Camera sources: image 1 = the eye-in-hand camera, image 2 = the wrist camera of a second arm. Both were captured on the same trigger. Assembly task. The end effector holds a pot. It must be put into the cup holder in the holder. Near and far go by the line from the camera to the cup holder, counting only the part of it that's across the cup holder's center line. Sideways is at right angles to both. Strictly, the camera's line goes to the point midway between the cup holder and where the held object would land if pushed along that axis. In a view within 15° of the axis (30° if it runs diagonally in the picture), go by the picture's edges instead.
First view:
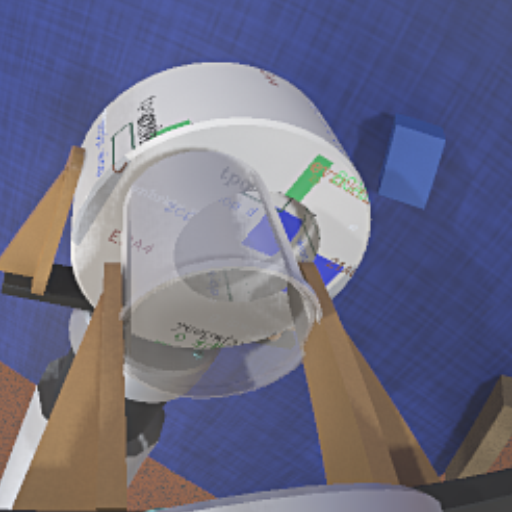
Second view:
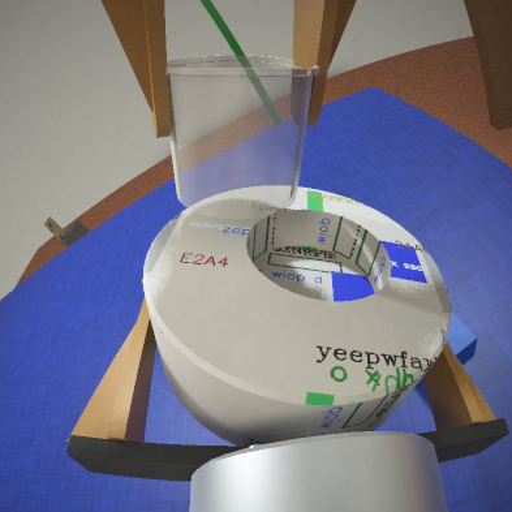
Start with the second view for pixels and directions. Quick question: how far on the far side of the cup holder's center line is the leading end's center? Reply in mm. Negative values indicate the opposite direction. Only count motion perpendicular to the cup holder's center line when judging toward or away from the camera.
12.6
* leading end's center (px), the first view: [197, 213]
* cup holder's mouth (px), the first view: [248, 251]
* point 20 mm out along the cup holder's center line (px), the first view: [260, 298]
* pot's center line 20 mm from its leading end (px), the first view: [207, 265]
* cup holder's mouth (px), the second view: [320, 247]
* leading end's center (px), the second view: [236, 188]
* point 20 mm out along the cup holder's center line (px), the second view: [331, 193]
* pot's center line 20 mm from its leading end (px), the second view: [237, 132]
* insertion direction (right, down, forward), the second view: [0.00, 0.67, 0.74]
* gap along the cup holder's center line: 11.5 mm
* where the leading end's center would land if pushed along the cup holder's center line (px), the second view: [236, 216]
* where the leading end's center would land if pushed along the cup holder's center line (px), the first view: [191, 188]
